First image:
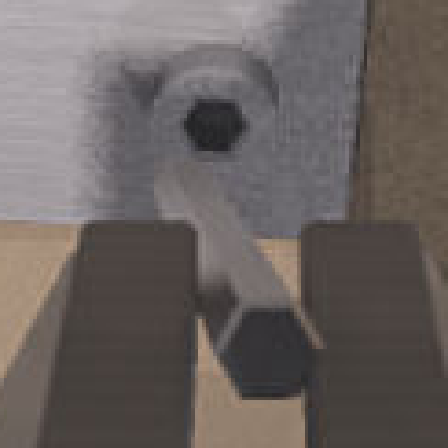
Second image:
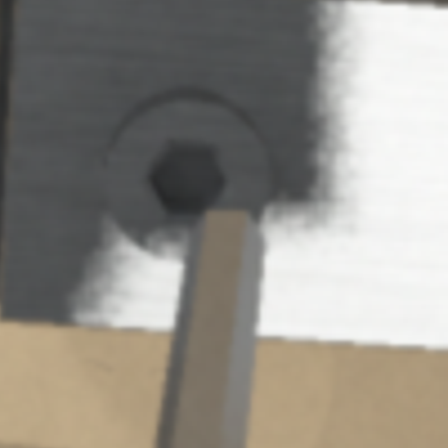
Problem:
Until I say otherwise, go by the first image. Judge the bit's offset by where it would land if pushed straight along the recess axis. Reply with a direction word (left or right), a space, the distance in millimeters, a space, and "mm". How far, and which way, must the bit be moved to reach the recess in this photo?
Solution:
right 3 mm
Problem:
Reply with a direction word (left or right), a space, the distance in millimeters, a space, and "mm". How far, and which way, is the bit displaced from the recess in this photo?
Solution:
left 3 mm
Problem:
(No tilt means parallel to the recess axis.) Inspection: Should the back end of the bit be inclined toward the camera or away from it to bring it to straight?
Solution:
The back end should be inclined 19.5° away from the camera.
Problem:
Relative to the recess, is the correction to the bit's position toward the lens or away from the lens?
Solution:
Away from the lens
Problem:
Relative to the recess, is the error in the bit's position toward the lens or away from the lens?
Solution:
Toward the lens
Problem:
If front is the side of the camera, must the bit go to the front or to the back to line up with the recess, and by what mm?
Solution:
To the back, 1 mm.
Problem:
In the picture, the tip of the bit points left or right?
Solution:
left
